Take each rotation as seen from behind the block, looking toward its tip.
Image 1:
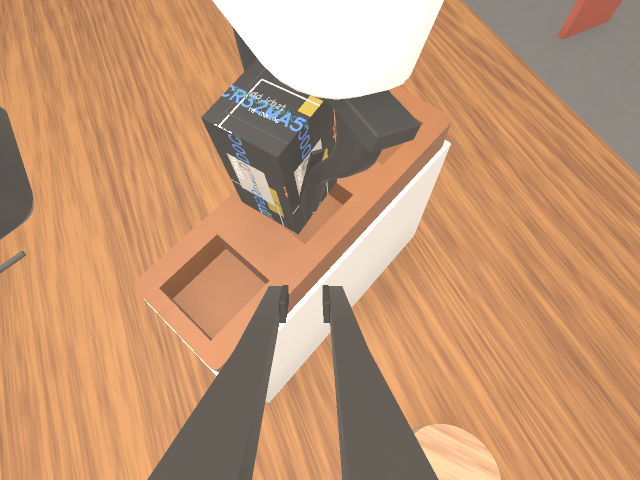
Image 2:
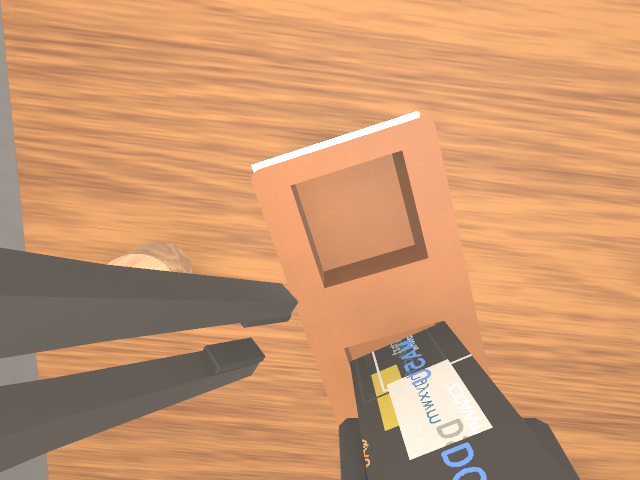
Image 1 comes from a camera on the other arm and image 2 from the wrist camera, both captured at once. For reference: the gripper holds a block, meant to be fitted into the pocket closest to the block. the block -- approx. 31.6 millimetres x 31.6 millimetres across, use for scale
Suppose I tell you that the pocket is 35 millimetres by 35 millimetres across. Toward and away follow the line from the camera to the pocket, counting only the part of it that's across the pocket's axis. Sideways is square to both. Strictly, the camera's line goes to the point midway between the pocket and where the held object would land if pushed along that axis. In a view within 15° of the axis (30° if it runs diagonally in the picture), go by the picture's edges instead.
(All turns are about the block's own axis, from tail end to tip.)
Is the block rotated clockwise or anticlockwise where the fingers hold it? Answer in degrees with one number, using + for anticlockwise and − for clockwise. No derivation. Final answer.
26
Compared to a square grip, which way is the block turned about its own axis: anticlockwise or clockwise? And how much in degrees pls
anticlockwise, 26°
